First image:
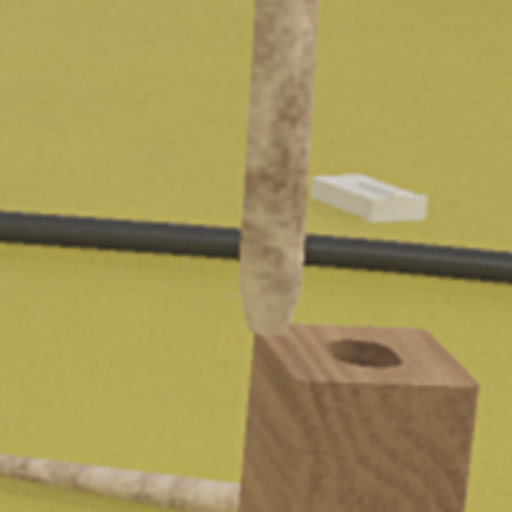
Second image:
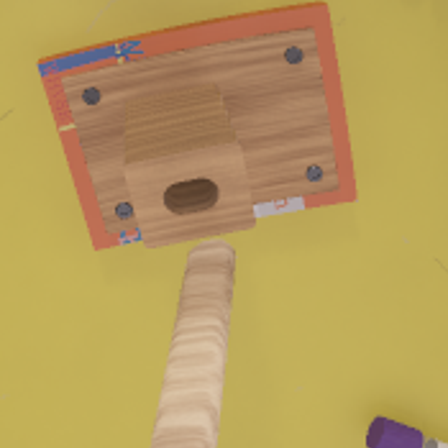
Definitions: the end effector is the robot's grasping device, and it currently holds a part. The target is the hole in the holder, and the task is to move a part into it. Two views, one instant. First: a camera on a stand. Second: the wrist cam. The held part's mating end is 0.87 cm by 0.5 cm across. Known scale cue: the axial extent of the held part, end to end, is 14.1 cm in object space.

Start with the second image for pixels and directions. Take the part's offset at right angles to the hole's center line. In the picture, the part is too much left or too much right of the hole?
Too much right

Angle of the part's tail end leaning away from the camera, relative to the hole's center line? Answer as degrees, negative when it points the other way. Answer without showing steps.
0

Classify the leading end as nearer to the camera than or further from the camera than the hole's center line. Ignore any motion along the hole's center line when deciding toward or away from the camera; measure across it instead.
further

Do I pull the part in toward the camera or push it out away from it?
Pull it in toward the camera, 10 mm.

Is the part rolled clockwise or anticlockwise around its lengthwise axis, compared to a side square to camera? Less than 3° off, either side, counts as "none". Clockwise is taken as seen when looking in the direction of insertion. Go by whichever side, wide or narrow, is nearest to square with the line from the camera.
anticlockwise

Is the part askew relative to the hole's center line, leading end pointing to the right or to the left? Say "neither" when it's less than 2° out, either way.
right

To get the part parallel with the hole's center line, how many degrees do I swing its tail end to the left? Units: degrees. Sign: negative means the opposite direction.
-8

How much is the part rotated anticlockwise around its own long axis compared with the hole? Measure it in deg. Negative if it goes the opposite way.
0
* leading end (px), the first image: x=266, y=332
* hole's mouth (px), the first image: x=363, y=353
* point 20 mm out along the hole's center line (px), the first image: x=385, y=142
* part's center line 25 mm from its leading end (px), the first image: x=283, y=59
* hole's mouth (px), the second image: x=191, y=196
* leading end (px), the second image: x=213, y=246
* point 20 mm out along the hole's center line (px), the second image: x=199, y=240
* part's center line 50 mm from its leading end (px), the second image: x=189, y=406
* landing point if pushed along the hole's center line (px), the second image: x=212, y=242
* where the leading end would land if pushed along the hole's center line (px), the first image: x=264, y=355

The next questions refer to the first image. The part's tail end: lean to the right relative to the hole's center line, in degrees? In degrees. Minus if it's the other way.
-2

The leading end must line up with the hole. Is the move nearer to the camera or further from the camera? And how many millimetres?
further, 4 mm

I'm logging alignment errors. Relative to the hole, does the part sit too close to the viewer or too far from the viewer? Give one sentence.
It sits too close to the viewer.
